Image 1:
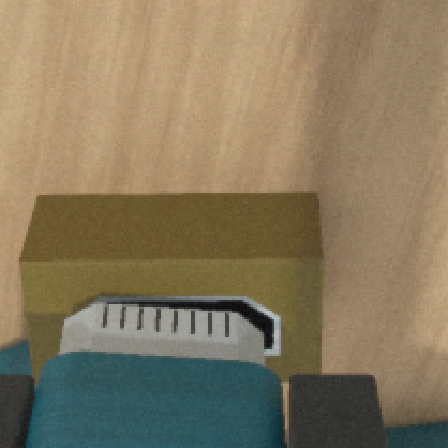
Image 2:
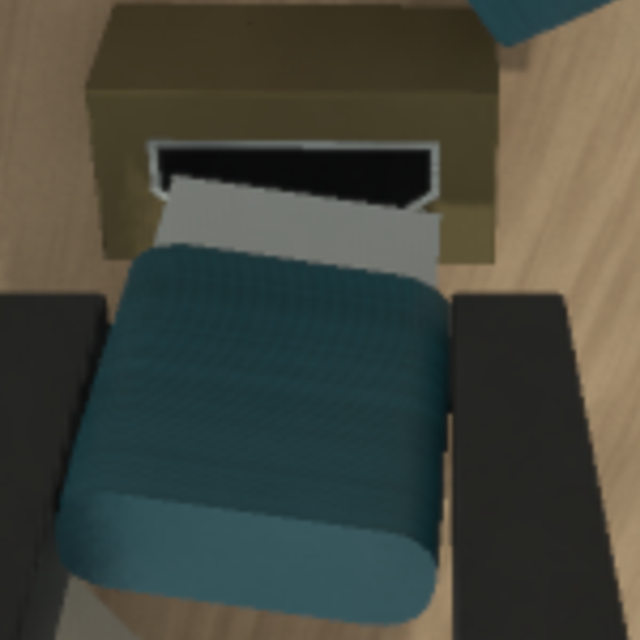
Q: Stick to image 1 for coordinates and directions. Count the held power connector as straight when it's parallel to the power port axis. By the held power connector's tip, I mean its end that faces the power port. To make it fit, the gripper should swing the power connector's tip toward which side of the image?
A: Right
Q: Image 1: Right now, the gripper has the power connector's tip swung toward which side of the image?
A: Left
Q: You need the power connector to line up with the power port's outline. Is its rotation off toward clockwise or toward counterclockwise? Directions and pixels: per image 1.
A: It's off toward clockwise.
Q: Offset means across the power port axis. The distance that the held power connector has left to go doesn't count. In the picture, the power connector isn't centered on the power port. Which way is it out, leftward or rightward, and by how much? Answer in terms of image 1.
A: Leftward, 1.2 mm
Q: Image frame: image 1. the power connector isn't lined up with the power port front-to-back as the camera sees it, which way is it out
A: forward, toward the camera
